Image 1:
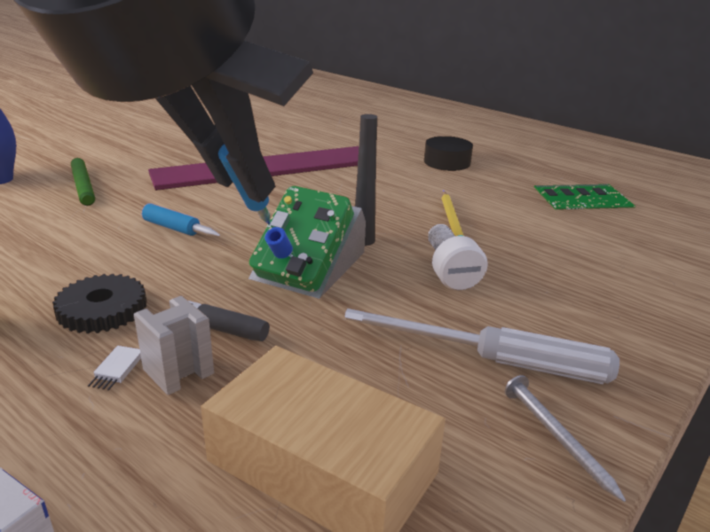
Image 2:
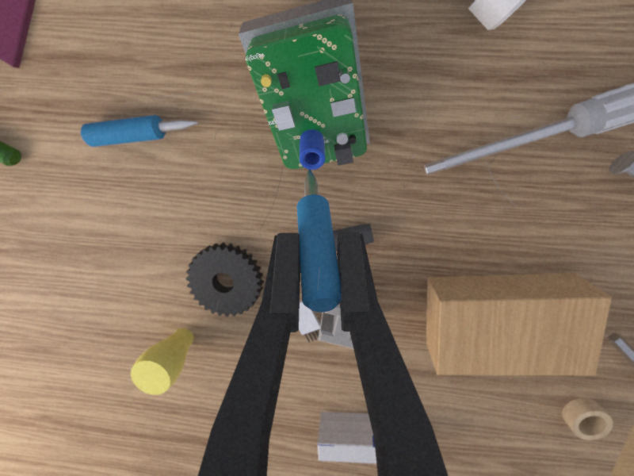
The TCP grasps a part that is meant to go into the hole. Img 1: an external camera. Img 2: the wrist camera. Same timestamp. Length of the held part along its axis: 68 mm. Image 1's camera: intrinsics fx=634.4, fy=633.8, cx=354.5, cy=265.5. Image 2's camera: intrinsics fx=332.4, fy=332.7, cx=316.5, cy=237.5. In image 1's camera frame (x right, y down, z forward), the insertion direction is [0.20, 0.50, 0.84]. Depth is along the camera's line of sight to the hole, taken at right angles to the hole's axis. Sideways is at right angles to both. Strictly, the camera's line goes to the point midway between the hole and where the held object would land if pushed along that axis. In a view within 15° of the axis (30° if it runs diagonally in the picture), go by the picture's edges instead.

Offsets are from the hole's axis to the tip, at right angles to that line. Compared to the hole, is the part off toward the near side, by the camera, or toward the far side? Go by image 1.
Toward the far side, 1.8 mm.
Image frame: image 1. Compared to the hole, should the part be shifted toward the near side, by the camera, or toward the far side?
Toward the near side, 1.8 mm.
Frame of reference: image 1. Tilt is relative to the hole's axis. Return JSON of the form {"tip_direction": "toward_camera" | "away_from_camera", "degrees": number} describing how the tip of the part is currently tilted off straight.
{"tip_direction": "away_from_camera", "degrees": 3}
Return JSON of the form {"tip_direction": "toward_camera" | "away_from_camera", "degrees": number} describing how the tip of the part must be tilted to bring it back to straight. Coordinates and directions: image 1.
{"tip_direction": "toward_camera", "degrees": 3}
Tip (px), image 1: [269, 224]
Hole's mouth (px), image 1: [274, 235]
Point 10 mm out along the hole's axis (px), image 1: [269, 225]
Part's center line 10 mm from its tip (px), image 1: [264, 214]
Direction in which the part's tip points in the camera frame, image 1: [0.16, 0.47, 0.87]
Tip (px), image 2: [309, 169]
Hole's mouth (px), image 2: [312, 159]
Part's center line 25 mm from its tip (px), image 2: [313, 209]
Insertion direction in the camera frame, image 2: [-0.02, -0.76, 0.65]
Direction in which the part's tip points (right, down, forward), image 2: [-0.08, -0.76, 0.64]
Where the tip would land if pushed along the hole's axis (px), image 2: [309, 157]
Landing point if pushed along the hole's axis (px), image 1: [274, 232]
